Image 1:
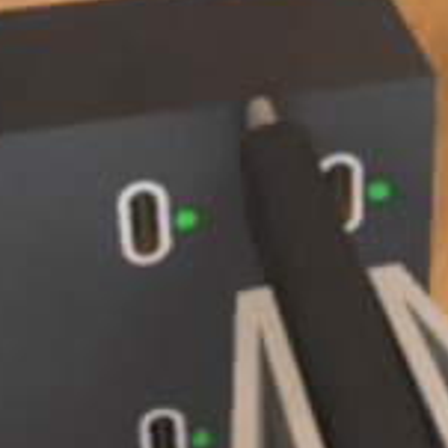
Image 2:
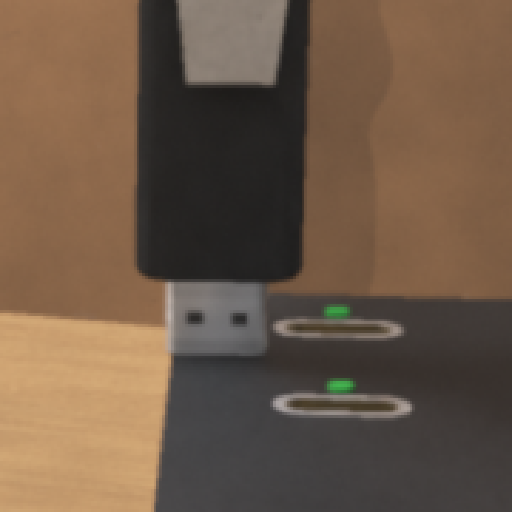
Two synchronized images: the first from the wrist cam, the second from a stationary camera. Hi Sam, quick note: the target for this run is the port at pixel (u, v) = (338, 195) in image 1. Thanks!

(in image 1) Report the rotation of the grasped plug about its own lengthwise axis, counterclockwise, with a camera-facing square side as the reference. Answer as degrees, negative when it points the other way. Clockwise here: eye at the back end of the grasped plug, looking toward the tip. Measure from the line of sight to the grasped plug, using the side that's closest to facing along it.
-12
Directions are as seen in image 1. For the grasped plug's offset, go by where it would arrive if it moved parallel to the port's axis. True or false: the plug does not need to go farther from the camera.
False
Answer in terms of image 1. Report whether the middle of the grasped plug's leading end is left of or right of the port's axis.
Left
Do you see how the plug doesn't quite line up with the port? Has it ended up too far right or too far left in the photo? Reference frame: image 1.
It's ended up too far left.
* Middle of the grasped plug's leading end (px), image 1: (260, 129)
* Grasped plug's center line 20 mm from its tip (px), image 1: (308, 269)
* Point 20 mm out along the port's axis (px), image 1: (396, 338)
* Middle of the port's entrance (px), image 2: (338, 329)
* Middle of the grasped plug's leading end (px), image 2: (216, 352)
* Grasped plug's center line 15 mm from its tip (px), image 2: (220, 176)
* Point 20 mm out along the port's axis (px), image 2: (346, 97)
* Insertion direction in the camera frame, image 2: [0.00, 0.95, 0.31]
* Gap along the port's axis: 0.2 mm
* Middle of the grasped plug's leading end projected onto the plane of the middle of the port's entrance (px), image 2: (215, 354)
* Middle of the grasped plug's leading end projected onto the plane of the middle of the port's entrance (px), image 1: (260, 128)
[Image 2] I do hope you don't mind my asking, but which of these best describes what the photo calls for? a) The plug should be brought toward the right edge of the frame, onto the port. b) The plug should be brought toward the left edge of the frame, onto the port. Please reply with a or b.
a
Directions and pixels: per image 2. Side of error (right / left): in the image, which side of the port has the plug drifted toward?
Left
